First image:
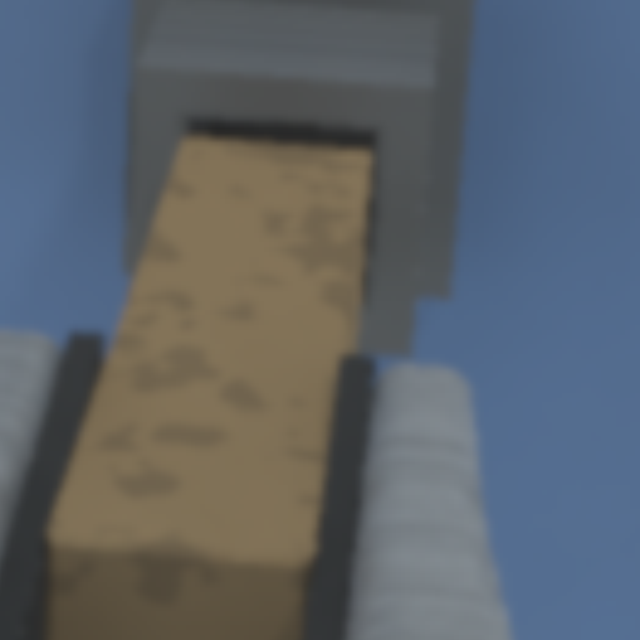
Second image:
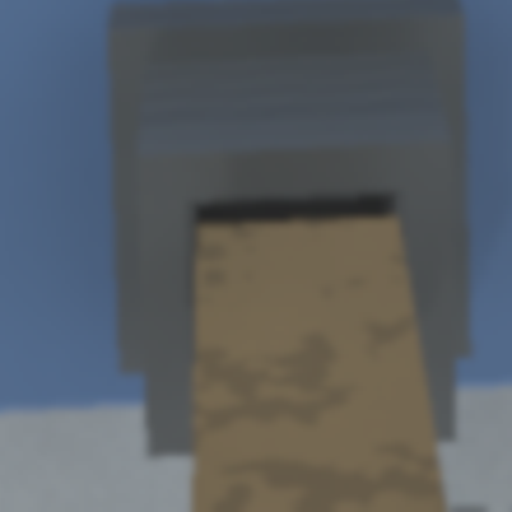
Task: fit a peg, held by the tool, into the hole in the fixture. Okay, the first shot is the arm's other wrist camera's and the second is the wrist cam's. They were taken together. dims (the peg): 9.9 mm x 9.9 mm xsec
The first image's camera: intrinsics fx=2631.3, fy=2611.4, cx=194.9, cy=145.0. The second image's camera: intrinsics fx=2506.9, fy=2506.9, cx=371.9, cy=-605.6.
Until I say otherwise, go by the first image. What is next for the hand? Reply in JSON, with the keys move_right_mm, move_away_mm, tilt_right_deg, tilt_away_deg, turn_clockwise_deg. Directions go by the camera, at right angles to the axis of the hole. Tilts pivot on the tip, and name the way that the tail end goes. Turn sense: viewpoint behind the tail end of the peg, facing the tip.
{"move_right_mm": 0.0, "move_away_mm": -0.1, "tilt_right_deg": 0, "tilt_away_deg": 0, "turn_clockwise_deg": 0}

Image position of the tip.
(272, 229)

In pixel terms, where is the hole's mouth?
(276, 214)

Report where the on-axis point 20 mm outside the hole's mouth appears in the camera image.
(240, 369)

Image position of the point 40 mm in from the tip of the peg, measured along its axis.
(186, 606)

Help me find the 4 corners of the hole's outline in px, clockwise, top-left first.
(186, 119), (375, 134), (363, 306), (179, 291)

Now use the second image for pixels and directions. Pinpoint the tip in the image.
(300, 316)

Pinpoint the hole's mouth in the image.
(298, 299)

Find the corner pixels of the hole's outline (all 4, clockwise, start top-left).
(194, 207), (396, 198), (400, 391), (200, 401)

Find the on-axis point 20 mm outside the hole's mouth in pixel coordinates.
(313, 509)

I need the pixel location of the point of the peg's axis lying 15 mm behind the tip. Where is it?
(311, 471)

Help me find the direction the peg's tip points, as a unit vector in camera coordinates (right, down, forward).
[-0.06, -0.09, 0.99]

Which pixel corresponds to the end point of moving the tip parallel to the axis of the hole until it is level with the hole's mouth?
(299, 298)

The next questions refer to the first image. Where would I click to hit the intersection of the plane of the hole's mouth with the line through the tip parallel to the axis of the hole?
(275, 215)

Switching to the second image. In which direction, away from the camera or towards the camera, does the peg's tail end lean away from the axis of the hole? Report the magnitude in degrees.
0°
